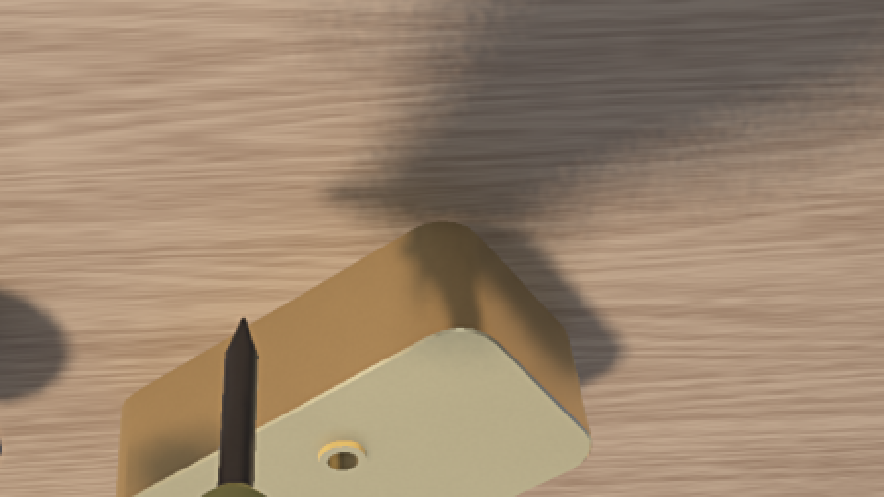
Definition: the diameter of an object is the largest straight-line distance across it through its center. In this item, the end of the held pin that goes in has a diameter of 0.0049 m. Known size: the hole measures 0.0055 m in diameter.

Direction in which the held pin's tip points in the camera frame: [-0.04, -0.77, 0.63]
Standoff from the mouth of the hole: 6 mm
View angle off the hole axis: 52°
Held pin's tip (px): (243, 319)

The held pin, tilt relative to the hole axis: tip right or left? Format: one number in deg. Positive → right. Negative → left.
2
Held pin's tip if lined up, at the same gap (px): (344, 487)

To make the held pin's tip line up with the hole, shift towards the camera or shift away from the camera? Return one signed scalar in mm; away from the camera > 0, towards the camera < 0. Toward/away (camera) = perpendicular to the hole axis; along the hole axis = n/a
43

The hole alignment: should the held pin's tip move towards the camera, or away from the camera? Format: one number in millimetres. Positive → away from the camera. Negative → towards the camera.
43
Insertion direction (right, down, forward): [-0.08, -0.78, 0.63]
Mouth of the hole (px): (342, 461)
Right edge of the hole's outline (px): (358, 460)
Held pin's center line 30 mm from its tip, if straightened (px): (245, 482)
